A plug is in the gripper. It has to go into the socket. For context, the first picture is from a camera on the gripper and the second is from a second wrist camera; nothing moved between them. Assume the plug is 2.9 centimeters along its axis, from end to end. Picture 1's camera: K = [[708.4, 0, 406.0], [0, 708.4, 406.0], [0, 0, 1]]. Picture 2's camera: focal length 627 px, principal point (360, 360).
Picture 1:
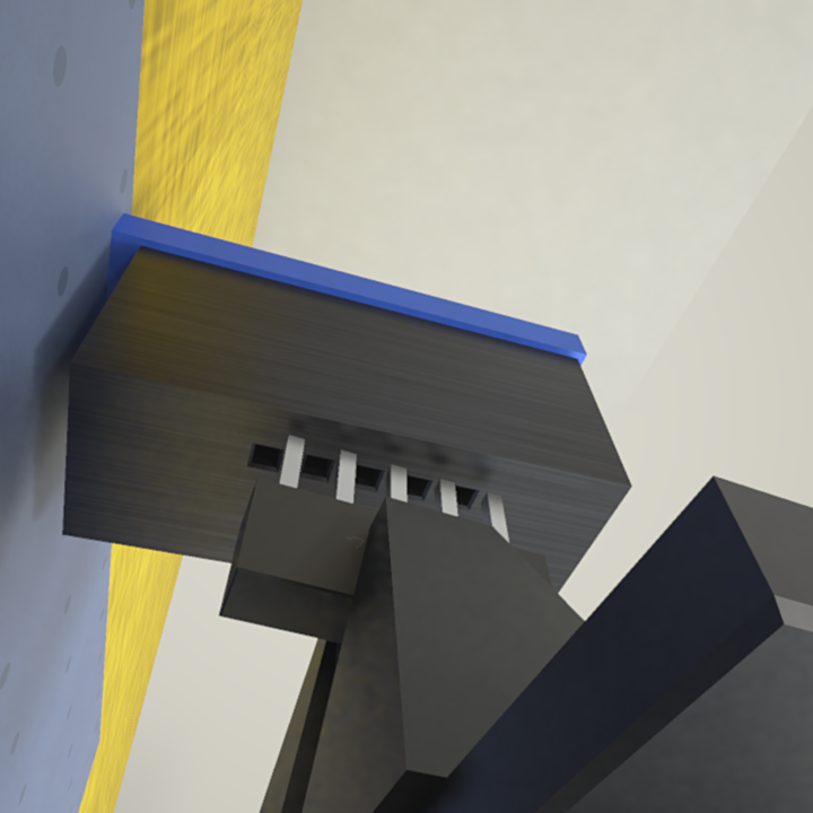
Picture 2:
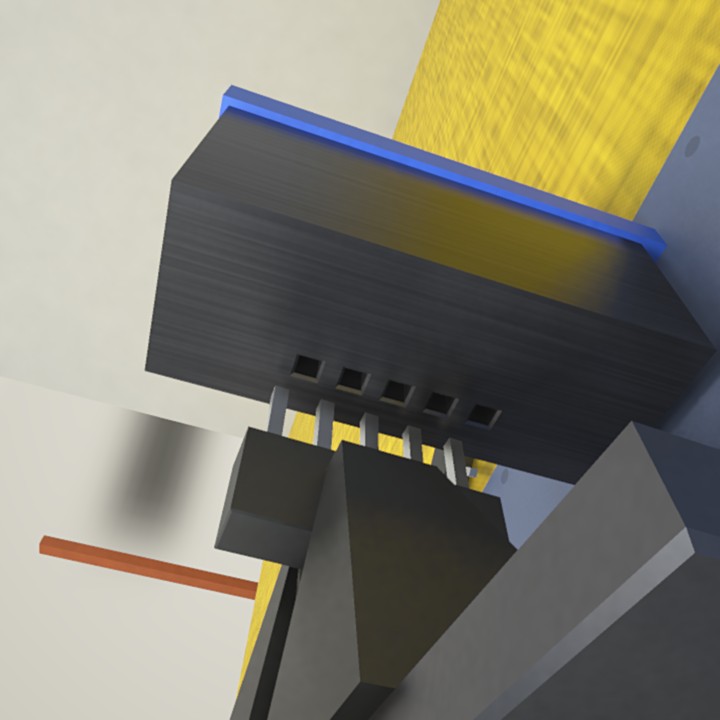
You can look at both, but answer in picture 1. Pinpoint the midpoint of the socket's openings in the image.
(366, 478)
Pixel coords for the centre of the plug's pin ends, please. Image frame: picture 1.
(396, 472)
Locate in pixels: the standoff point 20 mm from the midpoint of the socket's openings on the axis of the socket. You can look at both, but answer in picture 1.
(365, 579)
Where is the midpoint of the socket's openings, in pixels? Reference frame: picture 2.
(397, 393)
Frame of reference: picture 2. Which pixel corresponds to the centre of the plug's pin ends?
(369, 419)
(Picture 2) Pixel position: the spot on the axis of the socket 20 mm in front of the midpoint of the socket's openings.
(397, 480)
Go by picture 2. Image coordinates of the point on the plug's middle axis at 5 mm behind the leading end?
(369, 439)
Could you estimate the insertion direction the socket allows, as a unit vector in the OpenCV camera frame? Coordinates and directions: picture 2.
[0.04, -0.60, 0.80]
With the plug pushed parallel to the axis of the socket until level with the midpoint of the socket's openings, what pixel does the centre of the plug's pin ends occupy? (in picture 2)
(369, 408)
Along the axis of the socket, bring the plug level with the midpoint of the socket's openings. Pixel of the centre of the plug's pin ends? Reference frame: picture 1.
(395, 460)
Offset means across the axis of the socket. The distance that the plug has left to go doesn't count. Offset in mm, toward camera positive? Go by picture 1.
3.7 mm
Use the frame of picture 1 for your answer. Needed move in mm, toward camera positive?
-3.7 mm
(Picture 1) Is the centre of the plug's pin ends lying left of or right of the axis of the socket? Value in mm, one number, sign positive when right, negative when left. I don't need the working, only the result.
4.7
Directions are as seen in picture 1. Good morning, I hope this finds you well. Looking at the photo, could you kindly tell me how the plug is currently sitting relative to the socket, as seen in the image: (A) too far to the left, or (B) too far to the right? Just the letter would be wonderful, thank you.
B
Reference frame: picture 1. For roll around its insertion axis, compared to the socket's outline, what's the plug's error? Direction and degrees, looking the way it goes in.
Clockwise 4°
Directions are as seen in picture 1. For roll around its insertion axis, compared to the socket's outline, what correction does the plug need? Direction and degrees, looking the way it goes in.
Counterclockwise 4°
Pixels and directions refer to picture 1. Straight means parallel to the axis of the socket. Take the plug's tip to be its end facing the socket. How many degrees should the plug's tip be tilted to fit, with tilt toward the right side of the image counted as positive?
-2°
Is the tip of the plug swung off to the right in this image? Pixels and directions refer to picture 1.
Yes.
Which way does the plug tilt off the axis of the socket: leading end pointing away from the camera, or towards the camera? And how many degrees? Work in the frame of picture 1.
1° away
